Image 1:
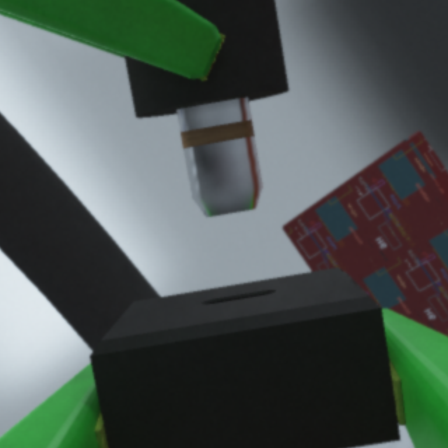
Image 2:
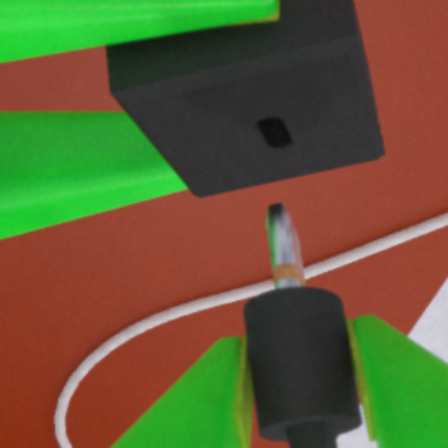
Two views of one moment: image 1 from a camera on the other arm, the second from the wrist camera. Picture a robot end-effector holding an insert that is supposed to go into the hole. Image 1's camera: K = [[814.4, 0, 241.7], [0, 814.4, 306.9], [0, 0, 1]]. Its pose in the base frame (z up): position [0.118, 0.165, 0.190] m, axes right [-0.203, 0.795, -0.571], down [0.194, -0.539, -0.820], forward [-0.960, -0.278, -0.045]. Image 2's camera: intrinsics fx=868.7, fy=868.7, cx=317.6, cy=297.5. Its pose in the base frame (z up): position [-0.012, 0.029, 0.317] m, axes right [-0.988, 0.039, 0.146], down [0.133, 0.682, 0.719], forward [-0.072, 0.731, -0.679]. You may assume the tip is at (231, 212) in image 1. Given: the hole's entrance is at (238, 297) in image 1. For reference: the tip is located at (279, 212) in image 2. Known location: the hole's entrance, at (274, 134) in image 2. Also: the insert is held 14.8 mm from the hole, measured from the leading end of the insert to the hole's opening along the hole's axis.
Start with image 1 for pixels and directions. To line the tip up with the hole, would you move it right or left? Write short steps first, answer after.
Tip at (231, 212), hole at (238, 297)
Gap along the axis ≈ 14.8 mm
Pushed straight in, it lands at (245, 297)
Its miss has a component of 6.7 px right
Scale that way ≈ 5.69 px/mm
Offset = 6.7 / 5.69 = 1.2 mm
Final answer: Left

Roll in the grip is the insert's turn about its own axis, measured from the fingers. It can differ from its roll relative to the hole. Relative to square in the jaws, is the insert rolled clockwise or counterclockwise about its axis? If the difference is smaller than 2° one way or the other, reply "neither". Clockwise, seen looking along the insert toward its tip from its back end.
Counterclockwise

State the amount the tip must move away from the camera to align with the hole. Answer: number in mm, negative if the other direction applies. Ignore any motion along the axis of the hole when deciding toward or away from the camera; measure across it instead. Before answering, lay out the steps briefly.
Image 1: tip at (231, 212), hole at (238, 297)
Image 2: tip at (279, 212), hole at (274, 134)
Let g be the gap along the axis, d the offset away from image 1's camera, and s the offset to the right in image 1
s ≈ 1.2 mm
In image 1 it looks 14.5 mm out along the axis: 0.99 g + 0.15 d = 14.5
In image 2 it looks -1.2 mm across the axis (right is positive): 0.98 d + 0.18 s = -1.2
Solving: g = 14.9 mm, d = -1.4 mm
Final answer: +1.4
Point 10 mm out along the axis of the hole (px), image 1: (228, 241)
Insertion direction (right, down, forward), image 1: [0.17, 0.97, 0.16]
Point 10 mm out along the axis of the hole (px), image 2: (282, 184)
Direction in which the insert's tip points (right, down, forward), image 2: [-0.15, -0.94, 0.29]
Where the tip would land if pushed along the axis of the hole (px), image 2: (268, 139)
